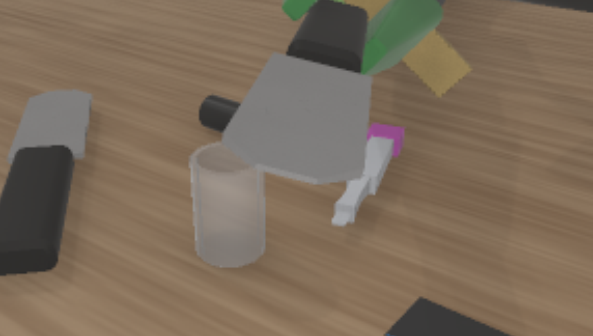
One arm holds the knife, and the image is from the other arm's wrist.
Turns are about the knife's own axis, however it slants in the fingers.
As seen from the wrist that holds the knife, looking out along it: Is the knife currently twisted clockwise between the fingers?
Yes
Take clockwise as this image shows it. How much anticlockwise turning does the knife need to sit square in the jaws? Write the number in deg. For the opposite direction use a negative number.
-30
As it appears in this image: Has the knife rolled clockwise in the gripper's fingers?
No
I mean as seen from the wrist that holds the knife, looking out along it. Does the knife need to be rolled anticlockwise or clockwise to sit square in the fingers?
Anticlockwise
